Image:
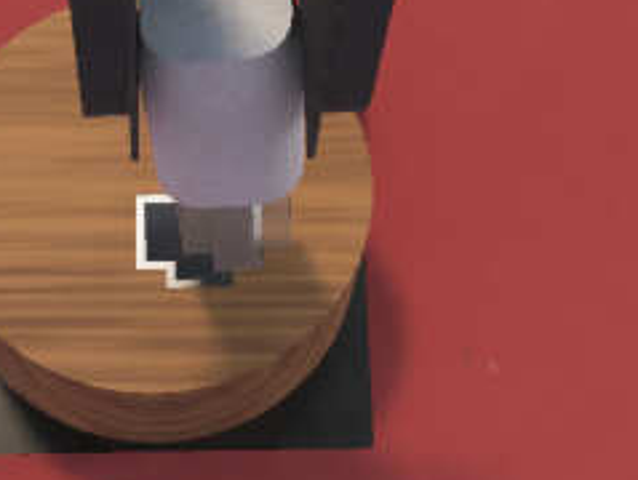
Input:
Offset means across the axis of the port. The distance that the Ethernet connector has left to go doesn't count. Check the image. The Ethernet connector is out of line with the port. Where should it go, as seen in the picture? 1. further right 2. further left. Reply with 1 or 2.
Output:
2
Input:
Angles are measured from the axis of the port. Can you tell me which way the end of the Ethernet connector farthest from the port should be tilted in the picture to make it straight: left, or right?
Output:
Right
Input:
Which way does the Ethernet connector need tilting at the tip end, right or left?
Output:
Left
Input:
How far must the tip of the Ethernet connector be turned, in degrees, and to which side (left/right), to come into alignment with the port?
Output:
5 degrees, left
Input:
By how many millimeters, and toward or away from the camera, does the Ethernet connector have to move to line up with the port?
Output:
1.2 mm away from the camera.
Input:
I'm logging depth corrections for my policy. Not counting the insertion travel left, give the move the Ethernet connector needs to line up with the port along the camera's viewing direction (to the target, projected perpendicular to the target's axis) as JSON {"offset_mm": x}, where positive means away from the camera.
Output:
{"offset_mm": 1.2}
